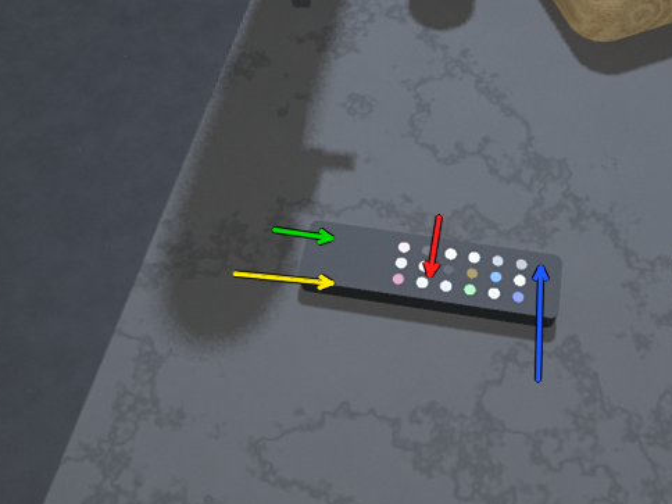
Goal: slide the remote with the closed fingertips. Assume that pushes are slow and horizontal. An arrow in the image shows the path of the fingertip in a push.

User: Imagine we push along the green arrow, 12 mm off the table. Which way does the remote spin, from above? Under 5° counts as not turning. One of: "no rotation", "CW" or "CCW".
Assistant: no rotation
